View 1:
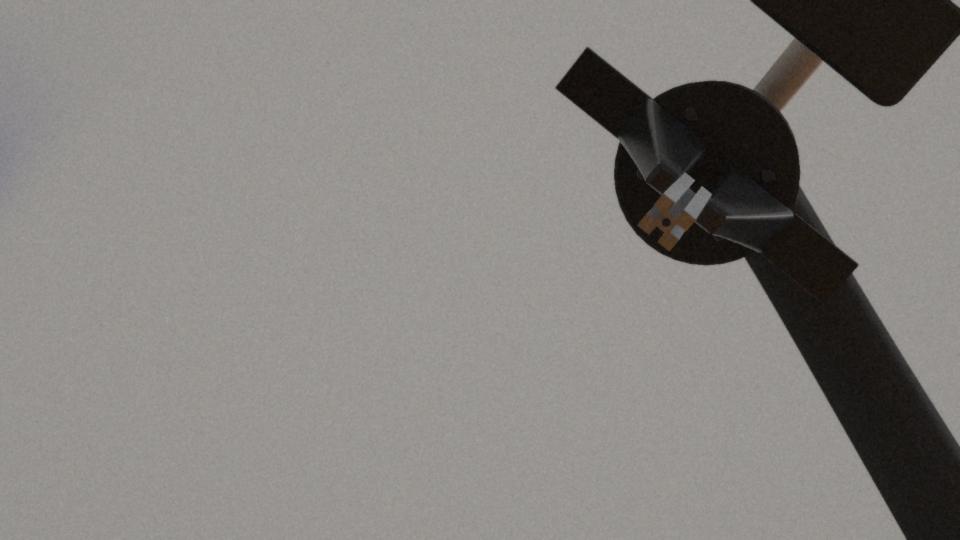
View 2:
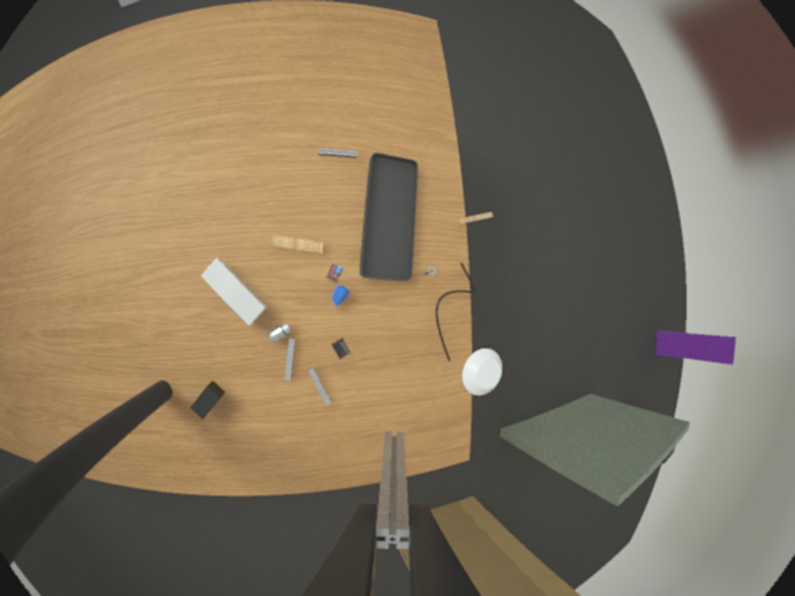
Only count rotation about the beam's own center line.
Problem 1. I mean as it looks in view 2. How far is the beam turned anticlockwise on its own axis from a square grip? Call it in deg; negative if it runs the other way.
0

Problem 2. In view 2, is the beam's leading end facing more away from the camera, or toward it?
Away
